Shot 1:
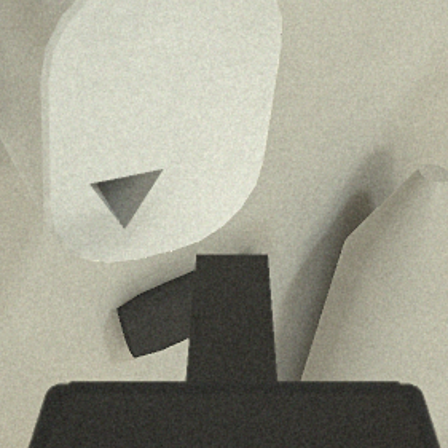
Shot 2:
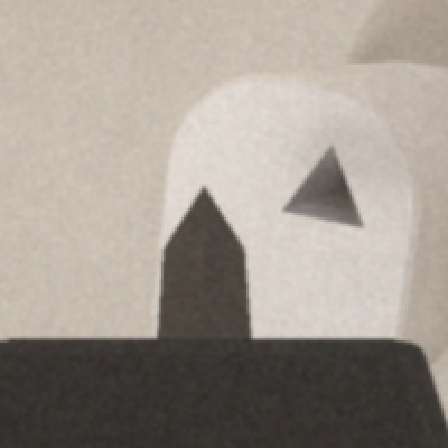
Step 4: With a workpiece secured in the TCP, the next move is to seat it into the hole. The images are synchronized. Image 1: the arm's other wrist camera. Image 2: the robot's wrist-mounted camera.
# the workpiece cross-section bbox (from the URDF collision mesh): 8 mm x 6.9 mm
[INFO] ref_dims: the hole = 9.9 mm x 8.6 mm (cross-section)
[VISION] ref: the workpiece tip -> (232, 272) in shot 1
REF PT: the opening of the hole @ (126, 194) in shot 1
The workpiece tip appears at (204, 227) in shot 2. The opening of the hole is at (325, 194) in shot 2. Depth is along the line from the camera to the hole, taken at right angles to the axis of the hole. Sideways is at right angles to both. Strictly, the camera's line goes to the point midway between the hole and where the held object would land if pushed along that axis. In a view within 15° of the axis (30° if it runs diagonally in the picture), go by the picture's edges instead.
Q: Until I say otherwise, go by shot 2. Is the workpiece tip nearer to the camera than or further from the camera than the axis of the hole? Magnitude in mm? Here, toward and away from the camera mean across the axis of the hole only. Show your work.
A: Shot 2: tip at (204, 227), hole at (325, 194)
Shot 1: tip at (232, 272), hole at (126, 194)
Let g be the gap along the axis, d the offset away from shot 2's camera, and s the offset downward in shot 2
s ≈ -1.2 mm
In shot 2 it looks 12.0 mm out along the axis: 0.38 g + 0.93 d + 0.01 s = 12.0
In shot 1 it looks 13.8 mm out along the axis: 0.68 g - 0.03 d - 0.73 s = 13.8
Solving: g = 19.2 mm, d = 5.1 mm
Final answer: Further, 5.1 mm
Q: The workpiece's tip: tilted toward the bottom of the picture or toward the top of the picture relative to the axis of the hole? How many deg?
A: Up, 27 deg
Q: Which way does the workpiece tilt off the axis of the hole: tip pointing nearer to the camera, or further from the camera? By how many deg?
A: Further, 18 deg
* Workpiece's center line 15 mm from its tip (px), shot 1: (231, 343)
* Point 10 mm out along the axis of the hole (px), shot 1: (157, 243)
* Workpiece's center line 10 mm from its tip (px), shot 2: (204, 281)
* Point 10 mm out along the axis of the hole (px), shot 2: (291, 208)
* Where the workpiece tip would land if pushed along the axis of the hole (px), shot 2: (281, 199)
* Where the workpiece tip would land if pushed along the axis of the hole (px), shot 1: (164, 177)
